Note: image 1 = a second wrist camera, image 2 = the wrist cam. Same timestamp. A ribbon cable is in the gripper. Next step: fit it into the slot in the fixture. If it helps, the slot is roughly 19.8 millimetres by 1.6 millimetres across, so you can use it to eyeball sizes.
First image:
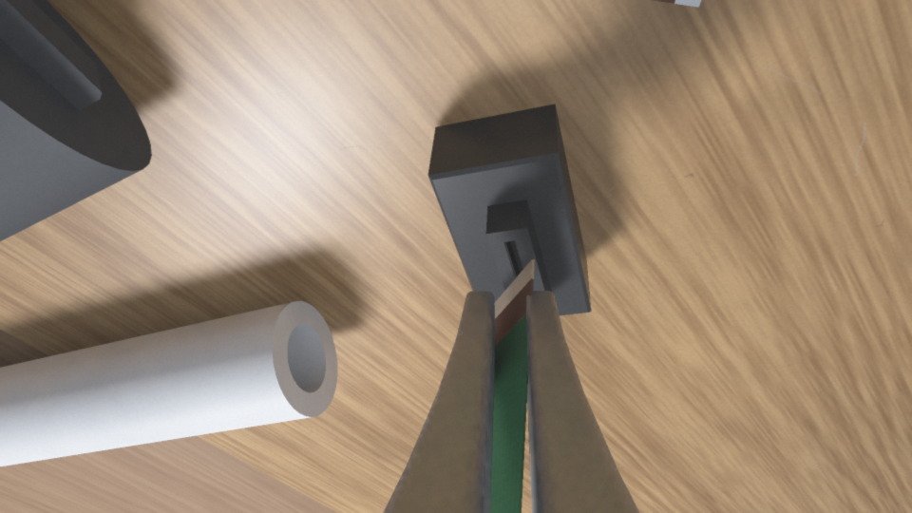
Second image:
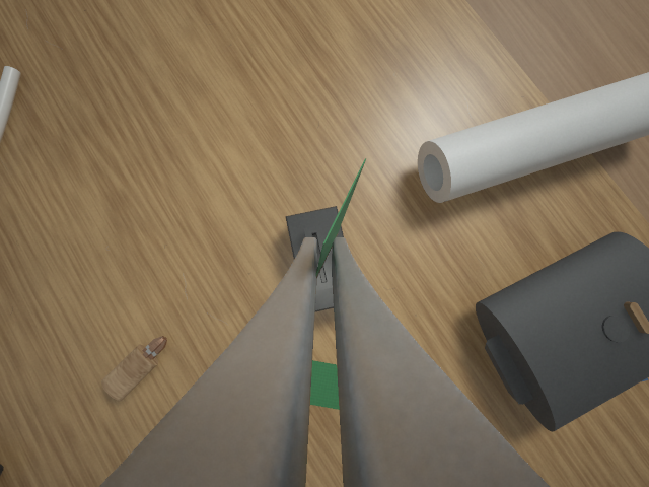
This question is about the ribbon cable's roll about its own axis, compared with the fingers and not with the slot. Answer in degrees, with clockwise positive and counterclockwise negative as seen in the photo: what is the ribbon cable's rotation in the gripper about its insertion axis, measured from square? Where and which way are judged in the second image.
+25°
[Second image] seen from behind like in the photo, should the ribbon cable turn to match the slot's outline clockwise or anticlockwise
anticlockwise
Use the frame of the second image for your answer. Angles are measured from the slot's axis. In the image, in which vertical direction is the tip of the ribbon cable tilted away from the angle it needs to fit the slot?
Down
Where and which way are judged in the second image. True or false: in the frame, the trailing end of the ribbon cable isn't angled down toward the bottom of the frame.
True
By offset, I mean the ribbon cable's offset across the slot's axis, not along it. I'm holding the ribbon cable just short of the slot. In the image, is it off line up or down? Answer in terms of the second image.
down
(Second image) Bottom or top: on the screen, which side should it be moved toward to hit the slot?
top
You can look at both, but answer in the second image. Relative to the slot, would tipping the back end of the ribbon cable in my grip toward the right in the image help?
No
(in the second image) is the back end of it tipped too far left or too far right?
right
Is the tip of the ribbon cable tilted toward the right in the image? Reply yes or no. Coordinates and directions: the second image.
no
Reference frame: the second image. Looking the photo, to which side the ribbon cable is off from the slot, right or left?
Right
